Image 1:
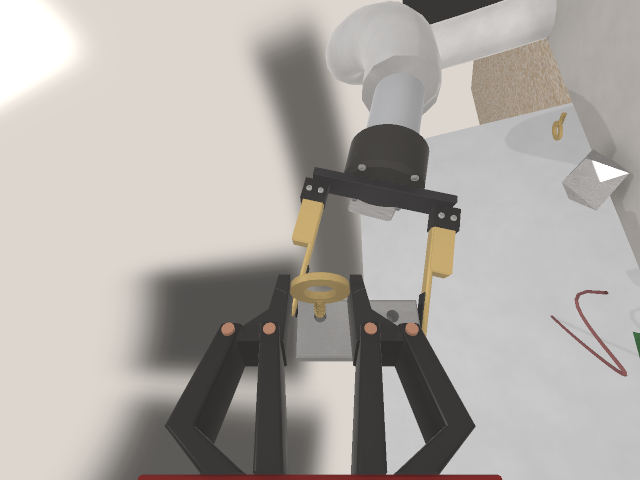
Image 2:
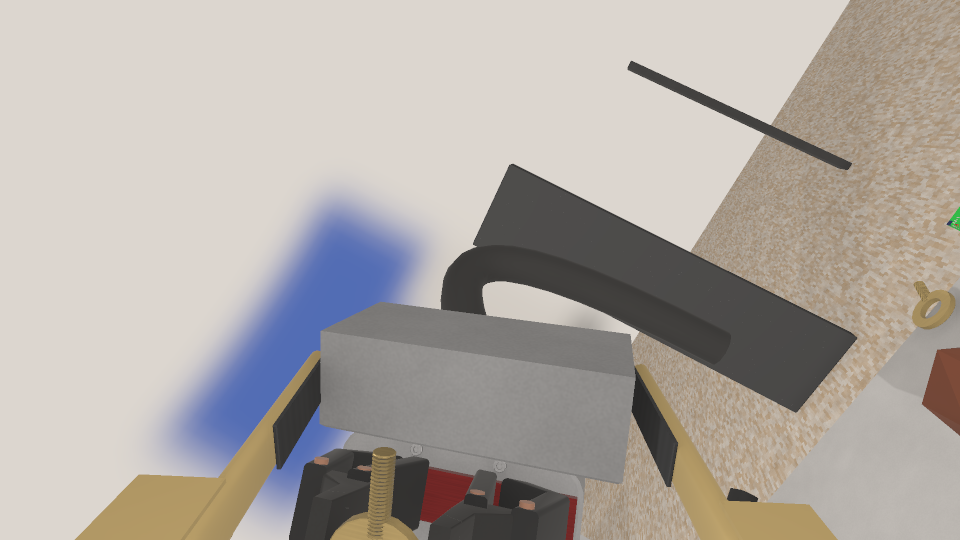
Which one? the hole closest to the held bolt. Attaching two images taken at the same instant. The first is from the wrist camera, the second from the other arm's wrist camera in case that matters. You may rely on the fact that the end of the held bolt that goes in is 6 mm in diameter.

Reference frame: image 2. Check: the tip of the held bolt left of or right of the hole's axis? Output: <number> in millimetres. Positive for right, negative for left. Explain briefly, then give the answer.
Tip at (384, 451), hole at (386, 420)
Gap along the axis ≈ 8.3 mm
Pushed straight in, it lands at (385, 420)
Its miss has a component of 0.9 px left
Scale that way ≈ 4.15 px/mm
Offset = 0.9 / 4.15 = 0.2 mm
Answer: -0.2
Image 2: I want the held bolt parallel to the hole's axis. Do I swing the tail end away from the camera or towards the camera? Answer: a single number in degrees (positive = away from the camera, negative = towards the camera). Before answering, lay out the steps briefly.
Tip at (384, 451)
20 mm back along its center line: (378, 529)
If it were straight, that would be at (381, 524)
The difference has a component of 5.5 px towards the camera
At about 2.64 px/mm, that's 5.5 / 2.64 = 2.1 mm
Its tail end leans asin(2.1 / 20) = 6° that way, so its tip points away from the camera
Answer: 6
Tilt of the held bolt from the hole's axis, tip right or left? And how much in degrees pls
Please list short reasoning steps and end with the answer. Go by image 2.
Tip at (384, 451)
20 mm back along its center line: (378, 529)
If it were straight, that would be at (381, 524)
The difference has a component of 3.4 px left
At about 4.04 px/mm, that's 3.4 / 4.04 = 0.8 mm
Its tail end leans asin(0.8 / 20) = 2° that way, so its tip points right
Answer: Right, 2 degrees
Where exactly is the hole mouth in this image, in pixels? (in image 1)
(320, 316)
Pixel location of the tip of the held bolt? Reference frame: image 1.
(319, 312)
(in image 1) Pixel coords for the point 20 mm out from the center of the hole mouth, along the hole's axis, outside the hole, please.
(320, 307)
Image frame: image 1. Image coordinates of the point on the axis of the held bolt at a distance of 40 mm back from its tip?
(320, 279)
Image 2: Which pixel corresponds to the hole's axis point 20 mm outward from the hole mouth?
(384, 494)
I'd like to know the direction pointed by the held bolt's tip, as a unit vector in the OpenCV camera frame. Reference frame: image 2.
[0.09, -0.99, -0.06]
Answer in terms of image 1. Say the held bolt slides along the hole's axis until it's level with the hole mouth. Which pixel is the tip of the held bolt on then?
(319, 315)
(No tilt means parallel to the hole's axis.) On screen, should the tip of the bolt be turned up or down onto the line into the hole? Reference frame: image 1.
up
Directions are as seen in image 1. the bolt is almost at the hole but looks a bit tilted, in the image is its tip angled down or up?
its tip is angled down.
